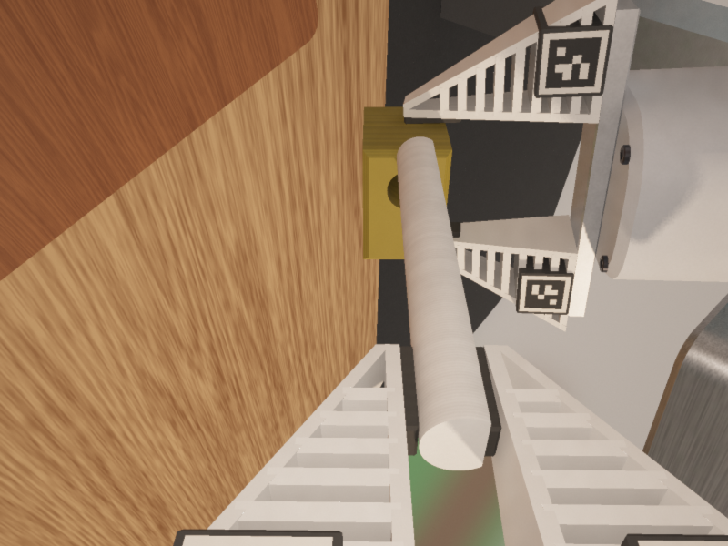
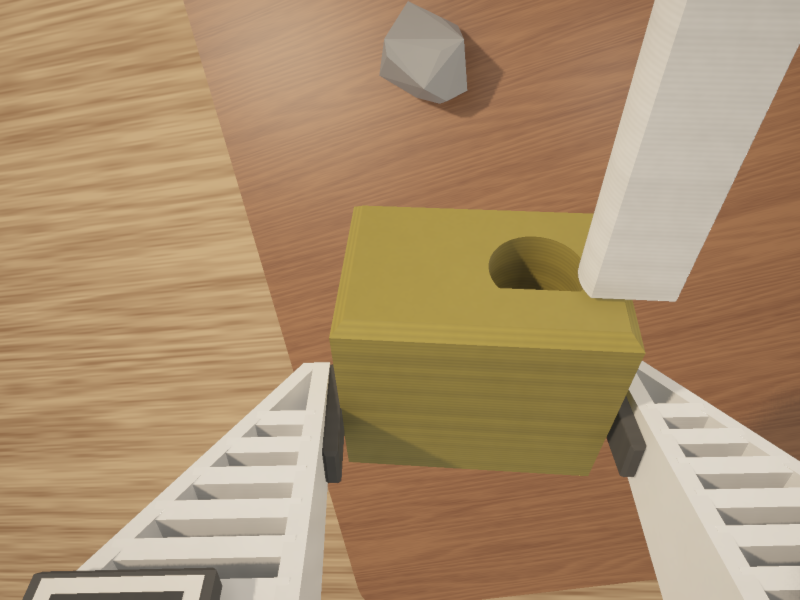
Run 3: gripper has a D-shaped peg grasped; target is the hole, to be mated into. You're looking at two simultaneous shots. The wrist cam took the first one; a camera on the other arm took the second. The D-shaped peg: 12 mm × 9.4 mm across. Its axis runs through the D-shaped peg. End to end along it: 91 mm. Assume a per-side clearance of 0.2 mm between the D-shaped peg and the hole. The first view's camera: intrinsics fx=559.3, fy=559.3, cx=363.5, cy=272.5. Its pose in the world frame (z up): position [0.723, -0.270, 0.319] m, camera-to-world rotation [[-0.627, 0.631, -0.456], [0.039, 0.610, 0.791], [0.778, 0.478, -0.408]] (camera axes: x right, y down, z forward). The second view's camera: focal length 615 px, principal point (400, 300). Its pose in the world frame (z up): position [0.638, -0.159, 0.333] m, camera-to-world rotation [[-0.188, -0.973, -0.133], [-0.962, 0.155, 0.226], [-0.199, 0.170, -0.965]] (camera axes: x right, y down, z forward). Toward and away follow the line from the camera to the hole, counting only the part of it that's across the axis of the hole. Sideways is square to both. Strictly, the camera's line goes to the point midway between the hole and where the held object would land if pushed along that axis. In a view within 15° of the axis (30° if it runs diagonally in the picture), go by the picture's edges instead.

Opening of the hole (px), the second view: (537, 269)
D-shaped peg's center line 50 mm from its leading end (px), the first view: (435, 269)
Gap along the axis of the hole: 1.1 mm
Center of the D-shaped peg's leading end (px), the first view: (418, 157)
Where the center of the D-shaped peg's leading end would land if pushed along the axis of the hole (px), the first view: (418, 155)
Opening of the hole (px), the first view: (408, 190)
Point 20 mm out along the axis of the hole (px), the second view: (566, 131)
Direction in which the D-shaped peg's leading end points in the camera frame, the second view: [0.01, 0.67, 0.74]
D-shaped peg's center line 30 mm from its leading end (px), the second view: (719, 36)
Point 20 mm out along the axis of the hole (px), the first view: (412, 229)
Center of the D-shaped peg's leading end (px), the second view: (628, 278)
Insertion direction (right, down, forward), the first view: [0.01, -0.61, 0.79]
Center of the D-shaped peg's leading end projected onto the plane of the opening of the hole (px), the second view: (625, 285)
